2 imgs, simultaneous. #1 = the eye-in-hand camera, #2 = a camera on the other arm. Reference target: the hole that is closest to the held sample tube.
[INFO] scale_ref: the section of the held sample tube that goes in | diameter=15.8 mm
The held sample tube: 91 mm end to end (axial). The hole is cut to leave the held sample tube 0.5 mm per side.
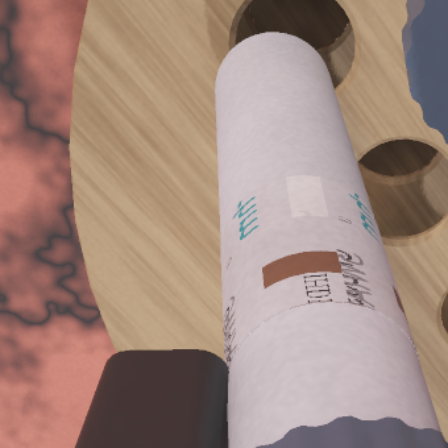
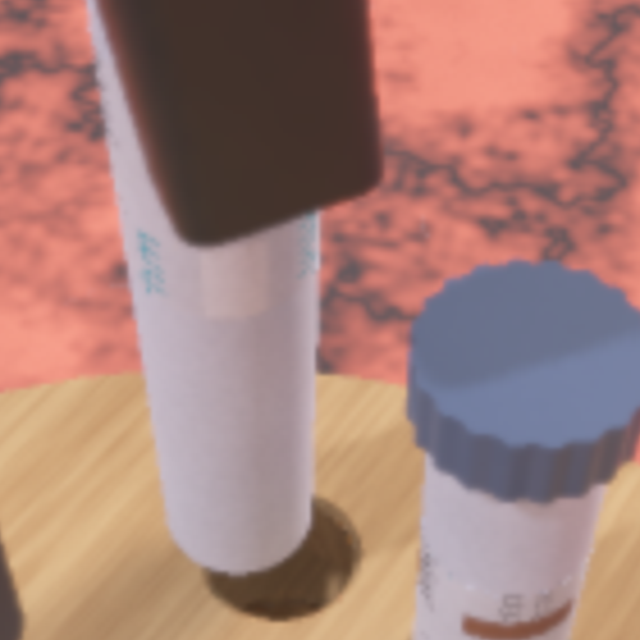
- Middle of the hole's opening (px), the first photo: (295, 48)
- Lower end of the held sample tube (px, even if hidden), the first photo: (273, 89)
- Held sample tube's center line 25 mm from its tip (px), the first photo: (286, 165)
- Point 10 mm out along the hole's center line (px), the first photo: (292, 73)
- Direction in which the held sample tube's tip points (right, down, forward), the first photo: [-0.12, -0.61, 0.78]
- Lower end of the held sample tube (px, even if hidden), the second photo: (239, 513)
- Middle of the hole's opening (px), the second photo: (281, 554)
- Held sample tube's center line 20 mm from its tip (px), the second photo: (233, 412)
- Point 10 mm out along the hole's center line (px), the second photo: (277, 502)
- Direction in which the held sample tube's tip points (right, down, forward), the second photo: [-0.08, 0.47, 0.88]
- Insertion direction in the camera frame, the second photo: [-0.03, 0.56, 0.83]
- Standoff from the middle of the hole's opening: 6.0 mm
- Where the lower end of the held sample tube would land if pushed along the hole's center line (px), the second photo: (243, 544)
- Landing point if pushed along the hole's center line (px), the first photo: (275, 74)

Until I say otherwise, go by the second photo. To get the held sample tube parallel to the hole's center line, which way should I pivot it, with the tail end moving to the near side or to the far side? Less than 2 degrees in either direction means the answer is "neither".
Far side

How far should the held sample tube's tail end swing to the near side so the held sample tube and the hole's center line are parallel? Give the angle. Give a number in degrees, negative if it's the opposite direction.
-6

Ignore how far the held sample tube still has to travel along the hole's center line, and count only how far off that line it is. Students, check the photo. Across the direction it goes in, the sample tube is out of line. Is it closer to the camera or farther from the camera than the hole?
Farther

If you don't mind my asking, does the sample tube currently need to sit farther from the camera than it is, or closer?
closer

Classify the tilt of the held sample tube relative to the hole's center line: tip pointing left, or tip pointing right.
Left

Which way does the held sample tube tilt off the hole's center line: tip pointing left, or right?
Left

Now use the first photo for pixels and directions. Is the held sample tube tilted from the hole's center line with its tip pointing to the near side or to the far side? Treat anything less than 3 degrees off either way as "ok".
ok
